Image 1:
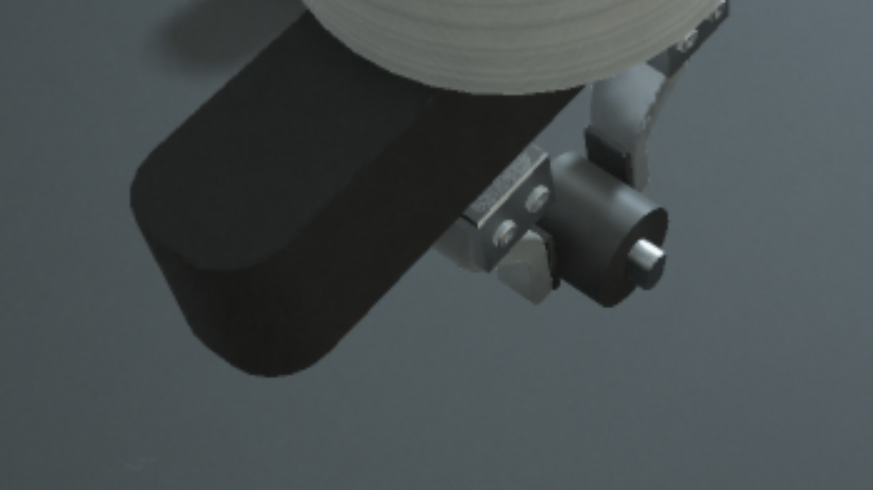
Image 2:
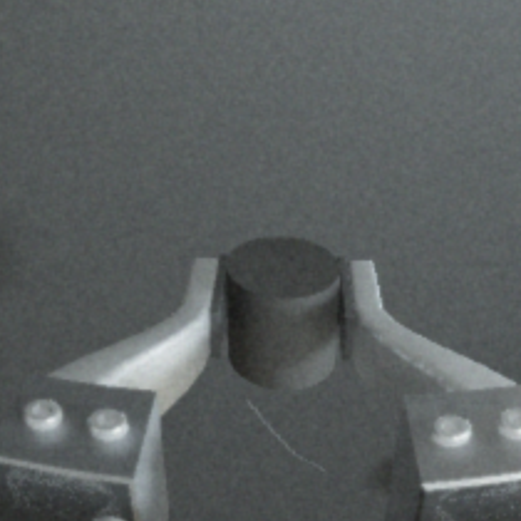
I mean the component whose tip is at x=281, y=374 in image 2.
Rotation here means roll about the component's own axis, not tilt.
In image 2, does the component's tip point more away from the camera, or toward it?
Away
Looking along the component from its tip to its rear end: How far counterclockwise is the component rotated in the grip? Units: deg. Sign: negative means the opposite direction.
-17
